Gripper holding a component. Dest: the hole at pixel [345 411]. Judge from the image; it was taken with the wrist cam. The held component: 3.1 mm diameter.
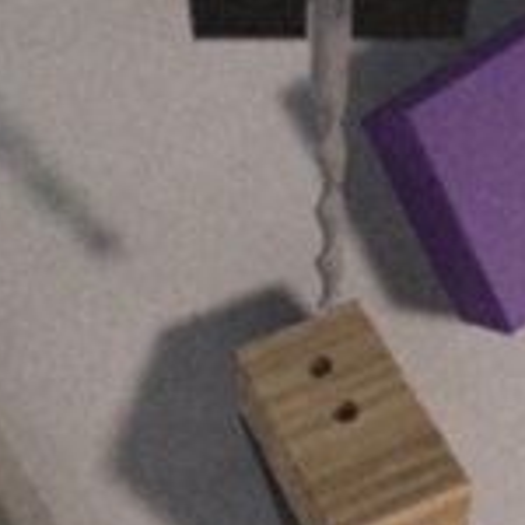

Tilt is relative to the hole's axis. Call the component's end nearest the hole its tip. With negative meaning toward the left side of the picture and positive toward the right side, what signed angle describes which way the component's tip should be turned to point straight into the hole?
+2°

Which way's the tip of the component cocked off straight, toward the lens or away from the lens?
Away

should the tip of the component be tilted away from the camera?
no

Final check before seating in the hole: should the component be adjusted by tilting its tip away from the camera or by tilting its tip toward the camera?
It should be adjusted by tilting its tip 2° toward the camera.

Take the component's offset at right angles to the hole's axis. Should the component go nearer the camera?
Yes

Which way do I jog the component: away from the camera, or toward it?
toward

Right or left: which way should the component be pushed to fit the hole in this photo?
It should be pushed to the right.
